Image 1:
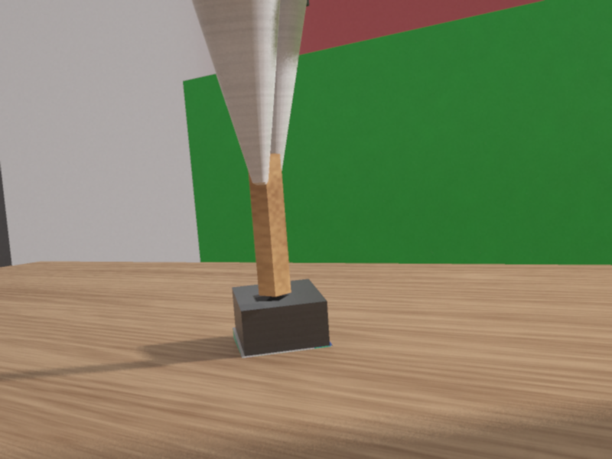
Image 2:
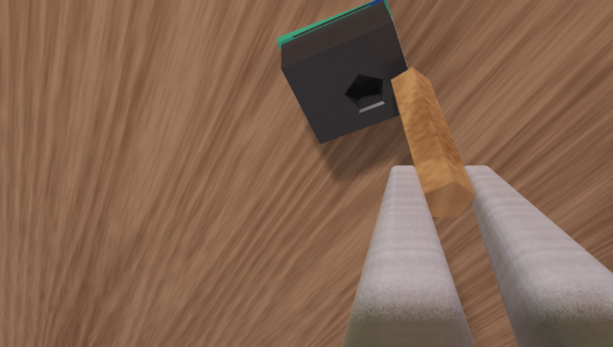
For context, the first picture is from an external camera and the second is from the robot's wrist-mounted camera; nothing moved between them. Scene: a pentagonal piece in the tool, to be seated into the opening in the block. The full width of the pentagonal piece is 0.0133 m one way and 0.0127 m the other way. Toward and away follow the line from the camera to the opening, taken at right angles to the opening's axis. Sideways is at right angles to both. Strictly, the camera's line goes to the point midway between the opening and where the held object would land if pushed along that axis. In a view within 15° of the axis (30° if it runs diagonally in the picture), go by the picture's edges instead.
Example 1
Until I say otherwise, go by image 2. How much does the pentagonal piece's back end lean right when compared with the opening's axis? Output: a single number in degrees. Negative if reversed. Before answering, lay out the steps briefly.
Tip at (409, 85)
50 mm back along its center line: (441, 181)
If it were straight, that would be at (448, 179)
The difference has a component of 7.7 px left
At about 3.9 px/mm, that's 7.7 / 3.9 = 2.0 mm
Its back end leans asin(2.0 / 50) = 2° that way, so its tip points right
Final answer: -2

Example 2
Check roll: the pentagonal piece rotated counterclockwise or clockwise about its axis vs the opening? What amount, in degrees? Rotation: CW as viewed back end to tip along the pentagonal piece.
23° clockwise

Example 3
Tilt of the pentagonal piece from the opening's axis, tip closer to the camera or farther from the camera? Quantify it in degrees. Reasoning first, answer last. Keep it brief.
If it were straight, the pentagonal piece would be seen about 33° from end-on
It's seen about 33° from end-on
Its back end leans 33 - 33 = 0°
Final answer: 0°
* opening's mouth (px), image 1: (269, 296)
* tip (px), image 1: (274, 292)
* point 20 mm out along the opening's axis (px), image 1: (266, 252)
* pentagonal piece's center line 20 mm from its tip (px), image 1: (270, 245)
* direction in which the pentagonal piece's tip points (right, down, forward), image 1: [0.07, 0.99, 0.14]
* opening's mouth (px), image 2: (366, 93)
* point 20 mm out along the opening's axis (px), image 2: (374, 124)
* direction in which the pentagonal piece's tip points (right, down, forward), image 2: [0.00, -0.66, 0.75]
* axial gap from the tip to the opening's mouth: 5.7 mm
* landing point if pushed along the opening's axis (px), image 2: (405, 77)
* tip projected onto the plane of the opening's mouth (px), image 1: (275, 305)

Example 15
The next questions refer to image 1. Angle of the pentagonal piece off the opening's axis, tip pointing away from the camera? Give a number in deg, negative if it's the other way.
-2
